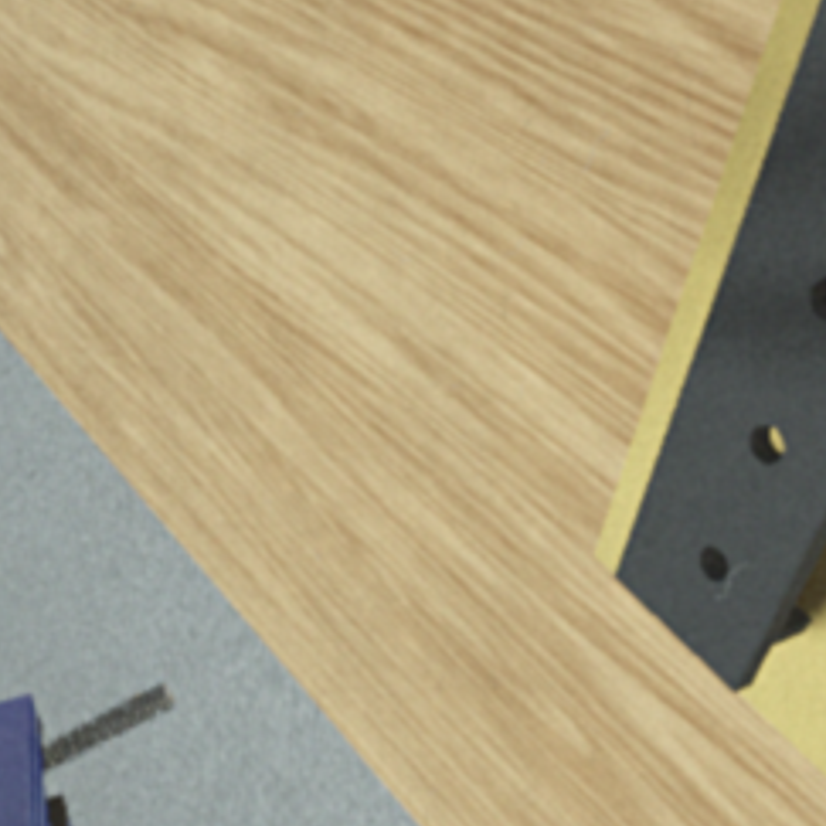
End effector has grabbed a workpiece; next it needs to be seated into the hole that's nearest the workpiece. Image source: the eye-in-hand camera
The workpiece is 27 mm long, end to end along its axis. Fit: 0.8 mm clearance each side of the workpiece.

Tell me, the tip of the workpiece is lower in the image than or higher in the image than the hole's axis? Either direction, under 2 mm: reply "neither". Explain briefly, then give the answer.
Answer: Tip at (168, 694), hole at (766, 444)
Gap along the axis ≈ 88.7 mm
Pushed straight in, it lands at (764, 450)
Its miss has a component of 5.0 px toward the bottom of the picture
Scale that way ≈ 7.56 px/mm
Offset = 5.0 / 7.56 = 0.7 mm
=> neither

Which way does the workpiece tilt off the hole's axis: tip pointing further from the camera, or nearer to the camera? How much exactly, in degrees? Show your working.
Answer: Tip at (168, 694)
10 mm back along its center line: (94, 732)
If it were straight, that would be at (93, 725)
The difference has a component of 3.1 px further from the camera
At about 1.96 px/mm, that's 3.1 / 1.96 = 1.6 mm
Its rear end leans asin(1.6 / 10) = 9° that way, so its tip points nearer to the camera
=> Nearer, 9°
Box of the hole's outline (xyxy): [749, 424, 783, 465]
